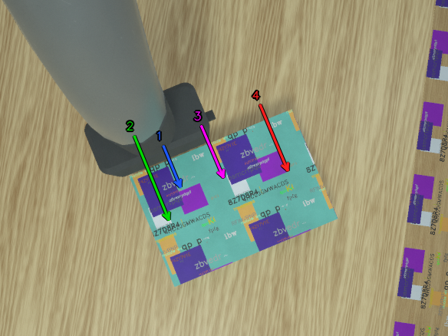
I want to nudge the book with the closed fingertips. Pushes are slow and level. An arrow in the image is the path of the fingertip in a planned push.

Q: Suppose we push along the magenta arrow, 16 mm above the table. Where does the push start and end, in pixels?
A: From (201, 126) to (223, 176)

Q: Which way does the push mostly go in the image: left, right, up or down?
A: down

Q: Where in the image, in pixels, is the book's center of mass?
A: (232, 197)

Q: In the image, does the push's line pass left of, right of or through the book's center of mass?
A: Through it

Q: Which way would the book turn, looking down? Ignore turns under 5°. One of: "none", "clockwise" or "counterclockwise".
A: none
